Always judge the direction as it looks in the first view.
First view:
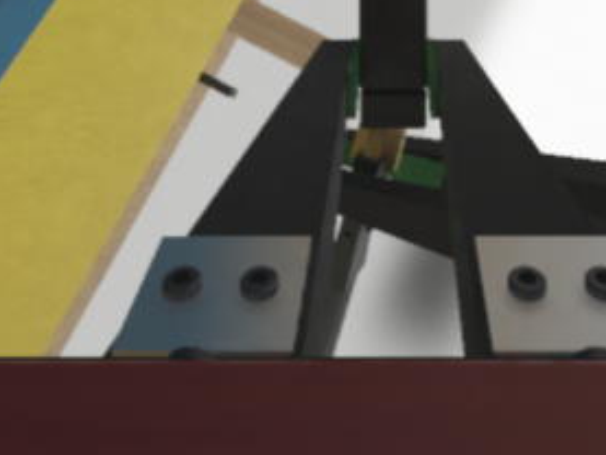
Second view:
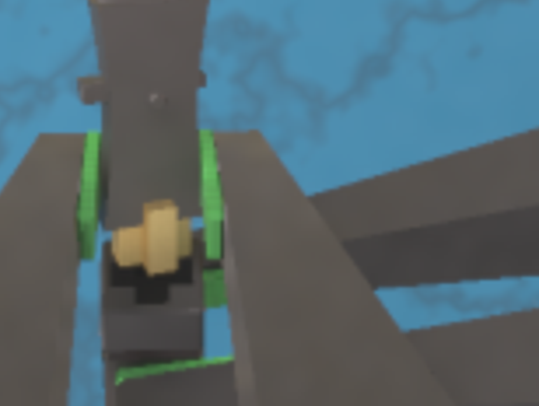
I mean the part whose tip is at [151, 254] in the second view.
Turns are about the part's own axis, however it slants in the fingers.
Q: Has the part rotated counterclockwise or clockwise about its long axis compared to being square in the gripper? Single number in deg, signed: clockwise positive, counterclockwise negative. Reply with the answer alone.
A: 17

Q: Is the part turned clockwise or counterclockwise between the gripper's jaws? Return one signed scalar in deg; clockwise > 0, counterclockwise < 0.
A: 17

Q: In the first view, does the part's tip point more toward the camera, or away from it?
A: toward
